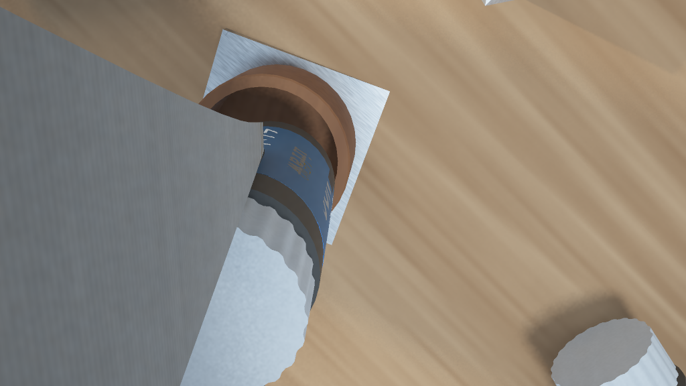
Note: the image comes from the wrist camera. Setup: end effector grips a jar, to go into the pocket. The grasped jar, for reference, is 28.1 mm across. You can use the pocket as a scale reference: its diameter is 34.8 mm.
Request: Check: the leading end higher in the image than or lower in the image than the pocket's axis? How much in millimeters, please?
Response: Lower, 2.7 mm
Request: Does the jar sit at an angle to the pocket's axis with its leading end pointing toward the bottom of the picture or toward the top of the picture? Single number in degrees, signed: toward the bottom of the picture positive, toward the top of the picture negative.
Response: 0.1
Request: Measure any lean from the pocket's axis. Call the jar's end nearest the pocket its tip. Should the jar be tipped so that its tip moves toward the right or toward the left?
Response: Its tip should move toward the right.
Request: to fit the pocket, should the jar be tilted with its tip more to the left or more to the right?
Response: right
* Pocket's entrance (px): [265, 159]
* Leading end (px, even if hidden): [273, 180]
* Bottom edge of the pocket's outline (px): [267, 228]
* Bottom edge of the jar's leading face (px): [275, 229]
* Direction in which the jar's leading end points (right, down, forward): [0.03, -0.30, 0.95]
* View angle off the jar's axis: 18.1 degrees
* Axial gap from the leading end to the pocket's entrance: 7.5 mm
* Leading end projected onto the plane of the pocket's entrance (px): [279, 171]
